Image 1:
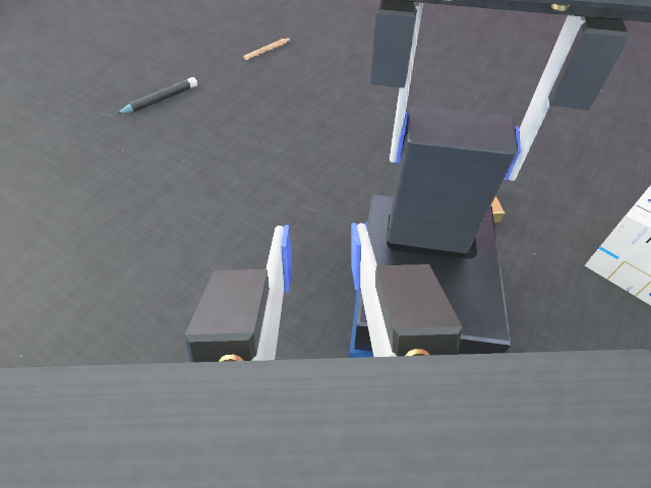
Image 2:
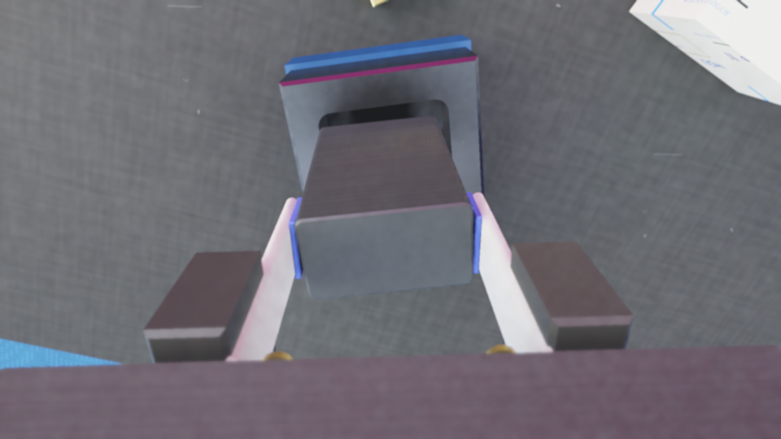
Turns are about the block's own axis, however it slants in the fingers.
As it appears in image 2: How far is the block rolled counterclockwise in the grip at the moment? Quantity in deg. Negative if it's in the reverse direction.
4

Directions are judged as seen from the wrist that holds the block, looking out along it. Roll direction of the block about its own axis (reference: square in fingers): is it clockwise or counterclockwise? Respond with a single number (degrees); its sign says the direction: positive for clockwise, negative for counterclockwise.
-4
